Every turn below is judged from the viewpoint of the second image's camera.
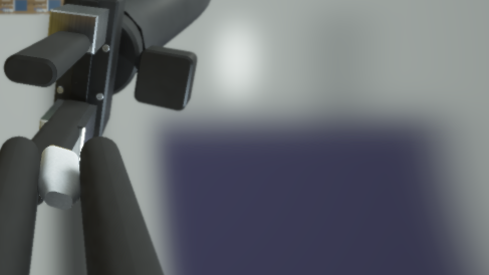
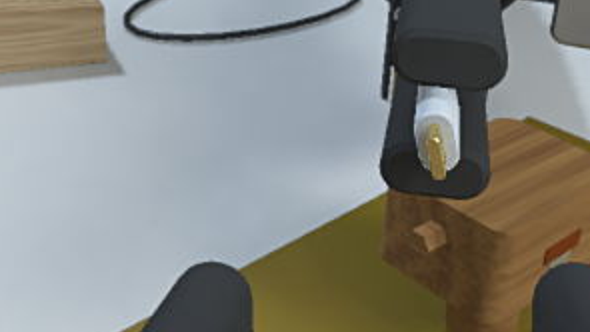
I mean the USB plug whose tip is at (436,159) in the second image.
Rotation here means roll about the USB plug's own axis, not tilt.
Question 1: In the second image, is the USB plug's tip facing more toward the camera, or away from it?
toward
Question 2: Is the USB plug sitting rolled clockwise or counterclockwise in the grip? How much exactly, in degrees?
17 degrees counterclockwise
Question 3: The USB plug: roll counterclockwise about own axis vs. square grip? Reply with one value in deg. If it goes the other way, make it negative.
17
